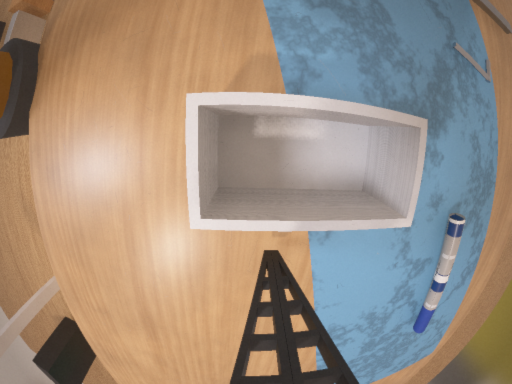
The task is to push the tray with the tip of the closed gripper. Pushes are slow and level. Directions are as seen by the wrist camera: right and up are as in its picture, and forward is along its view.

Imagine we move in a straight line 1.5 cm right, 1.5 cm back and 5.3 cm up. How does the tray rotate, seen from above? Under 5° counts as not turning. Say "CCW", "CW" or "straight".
straight

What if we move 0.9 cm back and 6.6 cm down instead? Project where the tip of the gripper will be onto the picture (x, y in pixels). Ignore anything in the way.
(269, 352)

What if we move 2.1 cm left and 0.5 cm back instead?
(232, 255)

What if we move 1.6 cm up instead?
(271, 224)

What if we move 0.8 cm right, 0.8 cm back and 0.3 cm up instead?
(286, 251)

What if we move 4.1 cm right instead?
(340, 250)
